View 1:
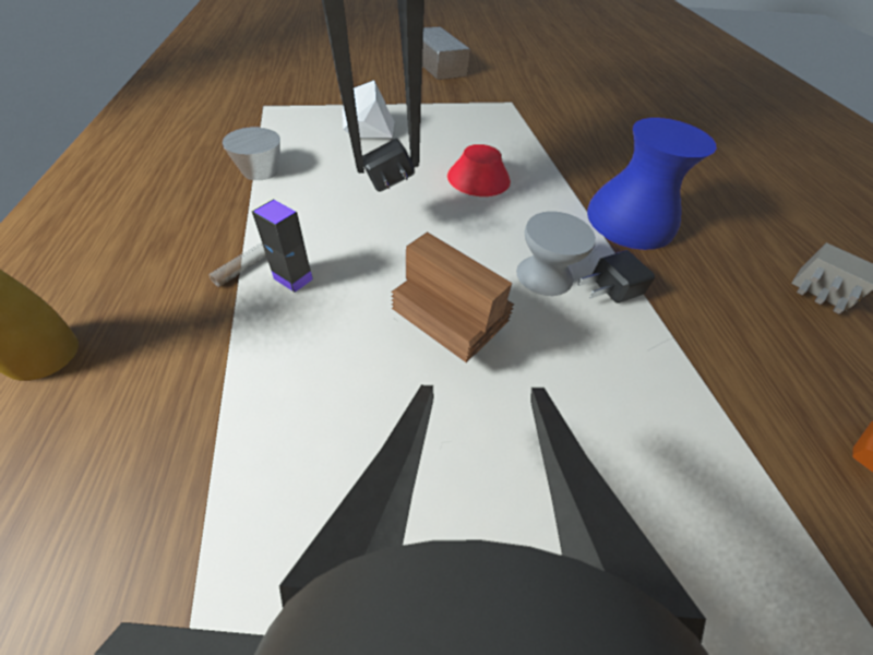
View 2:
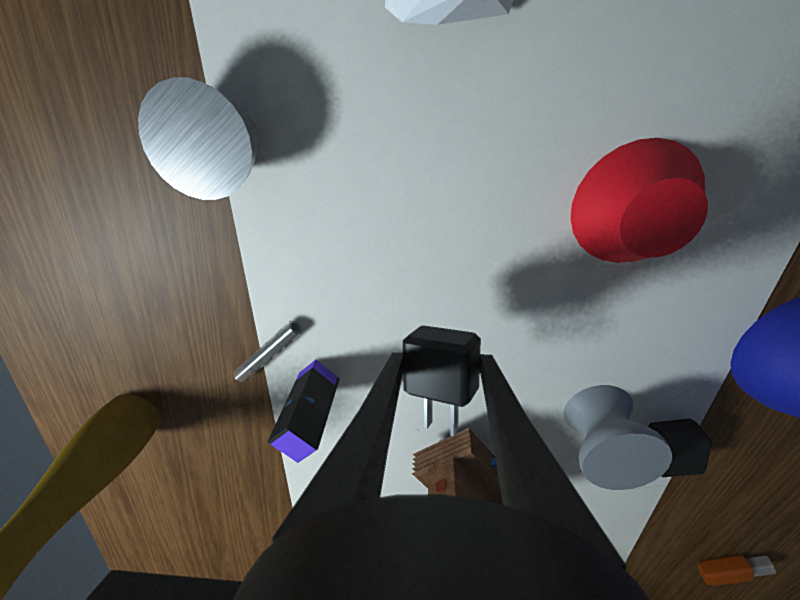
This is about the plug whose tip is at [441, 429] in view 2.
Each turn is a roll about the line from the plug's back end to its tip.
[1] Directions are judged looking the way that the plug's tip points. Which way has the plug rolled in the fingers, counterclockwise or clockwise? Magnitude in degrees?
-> 21 degrees clockwise

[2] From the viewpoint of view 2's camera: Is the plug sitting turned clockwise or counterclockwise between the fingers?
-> clockwise

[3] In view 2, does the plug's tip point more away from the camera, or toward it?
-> away
